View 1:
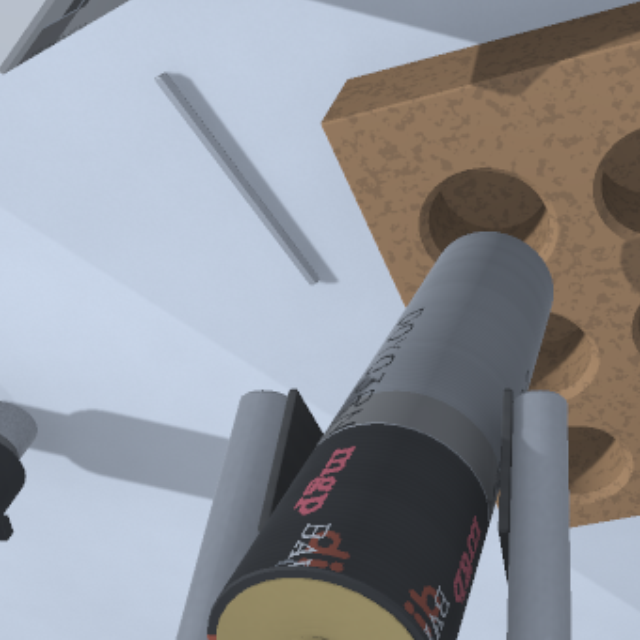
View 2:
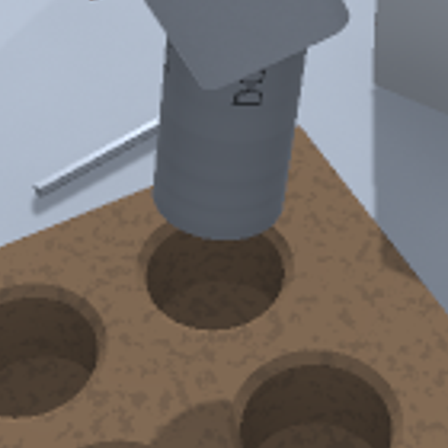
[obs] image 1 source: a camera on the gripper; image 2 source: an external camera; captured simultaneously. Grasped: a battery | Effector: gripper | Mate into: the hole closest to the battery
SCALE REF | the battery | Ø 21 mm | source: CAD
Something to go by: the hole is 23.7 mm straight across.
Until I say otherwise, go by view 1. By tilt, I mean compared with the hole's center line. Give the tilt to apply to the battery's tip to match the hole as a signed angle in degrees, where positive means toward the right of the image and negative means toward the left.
-9°

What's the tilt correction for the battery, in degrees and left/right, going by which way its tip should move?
9° left

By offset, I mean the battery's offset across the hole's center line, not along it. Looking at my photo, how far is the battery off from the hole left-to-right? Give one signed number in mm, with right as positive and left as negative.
+2 mm

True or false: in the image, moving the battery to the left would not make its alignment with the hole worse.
True

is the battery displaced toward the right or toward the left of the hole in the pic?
toward the right

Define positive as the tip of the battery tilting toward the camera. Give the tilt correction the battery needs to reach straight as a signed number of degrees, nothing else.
9

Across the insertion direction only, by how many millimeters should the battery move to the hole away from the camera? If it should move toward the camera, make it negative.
+1 mm

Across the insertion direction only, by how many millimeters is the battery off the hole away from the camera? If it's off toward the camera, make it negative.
-1 mm

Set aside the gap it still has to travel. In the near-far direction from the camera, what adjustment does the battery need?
Move it farther from the camera.
